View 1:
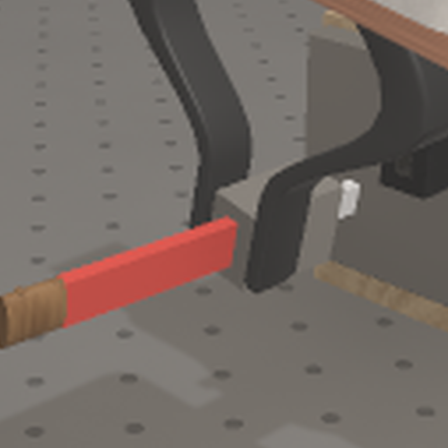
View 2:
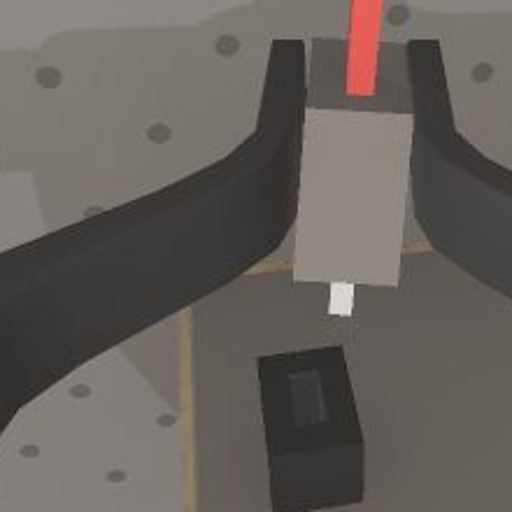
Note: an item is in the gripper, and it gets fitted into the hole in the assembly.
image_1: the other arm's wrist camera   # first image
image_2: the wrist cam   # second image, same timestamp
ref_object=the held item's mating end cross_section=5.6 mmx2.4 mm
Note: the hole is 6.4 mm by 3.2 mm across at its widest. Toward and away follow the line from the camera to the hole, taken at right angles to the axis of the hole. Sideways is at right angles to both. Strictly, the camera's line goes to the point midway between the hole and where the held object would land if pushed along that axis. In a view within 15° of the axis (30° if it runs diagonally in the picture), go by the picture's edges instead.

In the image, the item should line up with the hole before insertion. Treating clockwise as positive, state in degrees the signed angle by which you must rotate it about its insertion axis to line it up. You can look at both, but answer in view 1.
-11°
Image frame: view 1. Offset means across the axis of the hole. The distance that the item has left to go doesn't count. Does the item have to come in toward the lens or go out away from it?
in
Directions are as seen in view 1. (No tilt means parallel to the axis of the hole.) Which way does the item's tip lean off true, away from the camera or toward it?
Toward
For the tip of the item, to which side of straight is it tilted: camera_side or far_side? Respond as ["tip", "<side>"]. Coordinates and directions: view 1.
["tip", "camera_side"]
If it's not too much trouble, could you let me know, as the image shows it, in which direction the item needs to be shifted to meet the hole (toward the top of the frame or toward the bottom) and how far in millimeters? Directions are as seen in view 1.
Toward the top of the frame, 2.7 mm
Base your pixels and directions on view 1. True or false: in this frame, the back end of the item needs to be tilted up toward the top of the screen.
False
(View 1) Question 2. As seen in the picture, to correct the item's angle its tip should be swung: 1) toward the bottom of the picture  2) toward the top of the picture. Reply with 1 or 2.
2
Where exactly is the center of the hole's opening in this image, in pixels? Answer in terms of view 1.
(403, 157)
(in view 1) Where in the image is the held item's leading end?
(352, 196)
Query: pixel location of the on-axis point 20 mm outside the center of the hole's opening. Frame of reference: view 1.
(330, 188)
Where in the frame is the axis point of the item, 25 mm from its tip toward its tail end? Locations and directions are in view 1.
(247, 234)
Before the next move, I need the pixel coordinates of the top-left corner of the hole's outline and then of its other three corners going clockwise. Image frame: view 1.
(397, 137), (412, 142), (410, 176), (395, 171)
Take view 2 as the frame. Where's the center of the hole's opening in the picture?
(307, 397)
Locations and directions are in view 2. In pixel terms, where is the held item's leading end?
(340, 297)
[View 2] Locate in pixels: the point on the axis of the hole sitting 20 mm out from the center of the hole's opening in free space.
(301, 260)
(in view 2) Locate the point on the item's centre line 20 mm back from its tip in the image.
(352, 151)
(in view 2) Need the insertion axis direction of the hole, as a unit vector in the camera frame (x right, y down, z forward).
[0.00, 0.86, 0.51]
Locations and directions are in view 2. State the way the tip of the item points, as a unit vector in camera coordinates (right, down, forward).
[-0.07, 0.87, 0.49]
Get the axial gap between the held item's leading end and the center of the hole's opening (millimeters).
7.7 mm
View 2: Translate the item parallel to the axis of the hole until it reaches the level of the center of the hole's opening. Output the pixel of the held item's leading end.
(341, 345)
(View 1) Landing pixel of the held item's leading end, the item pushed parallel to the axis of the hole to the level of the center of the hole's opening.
(379, 184)
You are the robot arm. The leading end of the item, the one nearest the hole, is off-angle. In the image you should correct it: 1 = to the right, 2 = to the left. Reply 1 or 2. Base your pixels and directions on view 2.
1
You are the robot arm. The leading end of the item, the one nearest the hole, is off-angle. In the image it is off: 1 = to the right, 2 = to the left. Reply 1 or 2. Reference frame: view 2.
2
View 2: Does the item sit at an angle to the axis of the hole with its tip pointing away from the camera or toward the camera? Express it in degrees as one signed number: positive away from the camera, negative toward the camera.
-1
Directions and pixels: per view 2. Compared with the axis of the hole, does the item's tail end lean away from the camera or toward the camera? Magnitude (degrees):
away, 1°
